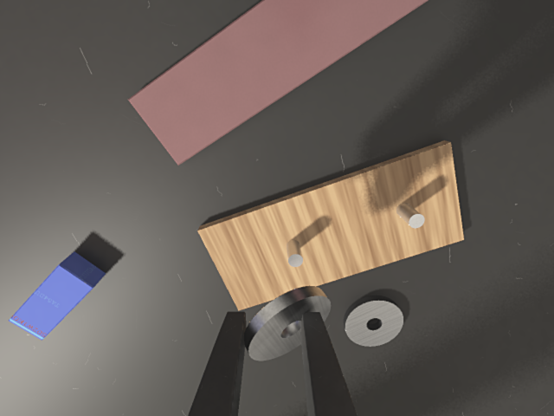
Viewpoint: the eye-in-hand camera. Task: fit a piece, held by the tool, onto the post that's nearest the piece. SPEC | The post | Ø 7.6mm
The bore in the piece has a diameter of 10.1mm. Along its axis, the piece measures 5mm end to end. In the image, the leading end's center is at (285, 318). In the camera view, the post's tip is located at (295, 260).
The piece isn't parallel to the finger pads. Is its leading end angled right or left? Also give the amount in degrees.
left, 29 deg

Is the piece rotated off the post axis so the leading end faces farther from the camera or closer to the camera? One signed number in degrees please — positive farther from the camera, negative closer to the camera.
-21

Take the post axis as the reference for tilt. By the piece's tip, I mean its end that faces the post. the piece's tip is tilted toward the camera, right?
yes

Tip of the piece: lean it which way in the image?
Right

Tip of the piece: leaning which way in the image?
Left

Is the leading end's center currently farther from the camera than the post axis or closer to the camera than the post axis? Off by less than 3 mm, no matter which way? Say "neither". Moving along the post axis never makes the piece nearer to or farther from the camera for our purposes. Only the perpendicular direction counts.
farther

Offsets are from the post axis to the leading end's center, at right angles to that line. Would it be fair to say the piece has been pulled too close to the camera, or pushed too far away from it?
pushed

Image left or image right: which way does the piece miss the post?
Image left

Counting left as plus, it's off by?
7.8 mm
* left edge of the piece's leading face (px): (243, 342)
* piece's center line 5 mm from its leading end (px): (291, 328)
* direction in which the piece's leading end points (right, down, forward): [-0.48, -0.57, 0.67]
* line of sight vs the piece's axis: 65 deg
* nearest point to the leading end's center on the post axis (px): (303, 308)
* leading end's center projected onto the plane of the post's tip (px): (281, 269)
